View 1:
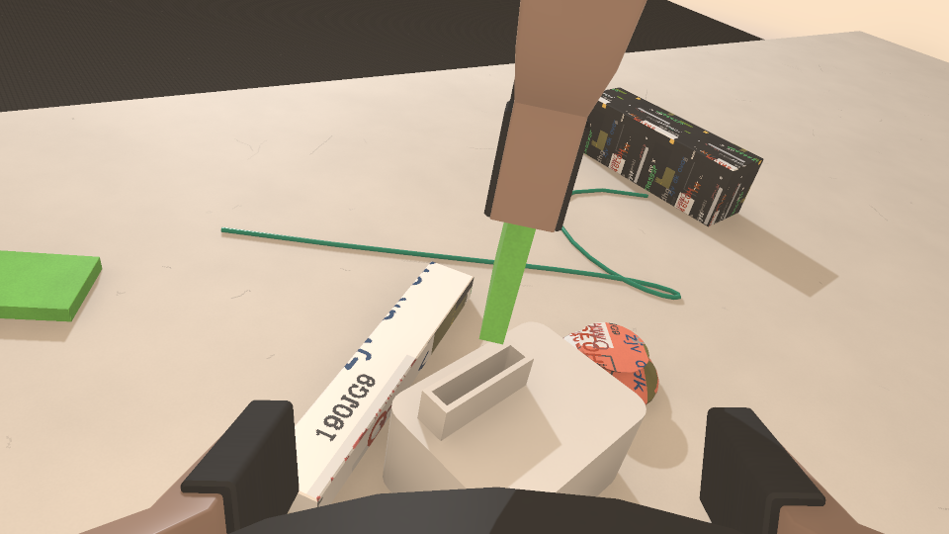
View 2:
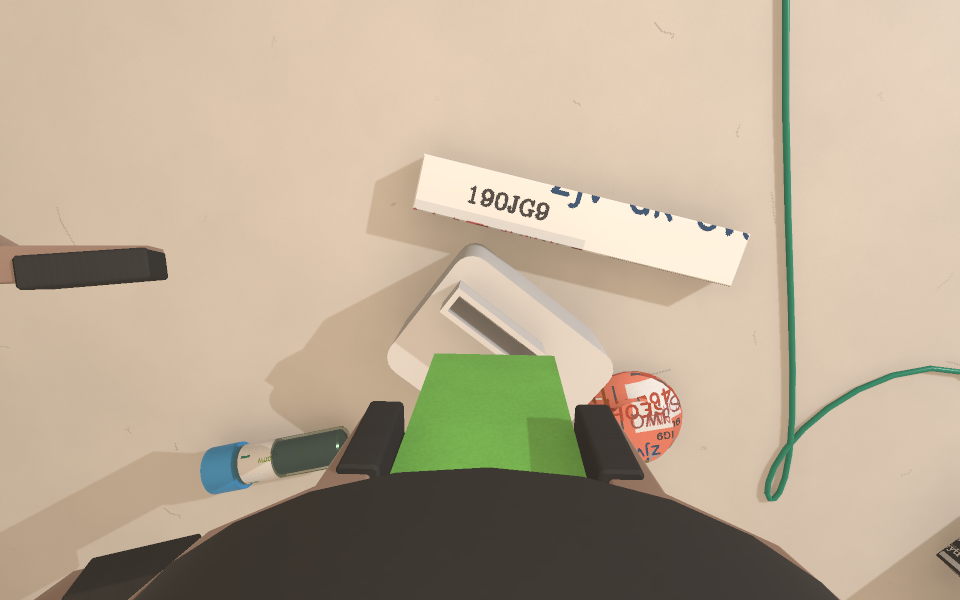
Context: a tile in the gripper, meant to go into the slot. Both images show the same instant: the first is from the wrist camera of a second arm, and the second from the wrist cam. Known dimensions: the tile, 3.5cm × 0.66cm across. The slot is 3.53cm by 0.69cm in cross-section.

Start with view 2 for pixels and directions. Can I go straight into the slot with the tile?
Not yet. Roll the tile 38° clockwise, as seen from its rear end. Then slide it straight in.
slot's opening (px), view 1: (480, 373)
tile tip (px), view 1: (498, 301)
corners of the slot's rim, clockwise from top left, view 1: (431, 391), (510, 345), (525, 357), (446, 405)
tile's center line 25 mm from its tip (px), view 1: (516, 230)
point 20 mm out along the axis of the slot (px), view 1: (492, 326)
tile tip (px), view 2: (493, 364)
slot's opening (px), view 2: (493, 333)
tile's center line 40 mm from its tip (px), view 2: (490, 435)
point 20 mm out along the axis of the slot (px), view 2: (493, 353)
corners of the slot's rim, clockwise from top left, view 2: (459, 295), (538, 356), (525, 370), (447, 310)
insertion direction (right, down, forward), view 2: [0.04, -0.24, 0.97]
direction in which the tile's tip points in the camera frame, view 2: [0.06, -0.25, 0.97]
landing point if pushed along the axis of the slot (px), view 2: (493, 333)
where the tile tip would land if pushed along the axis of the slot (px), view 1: (480, 373)
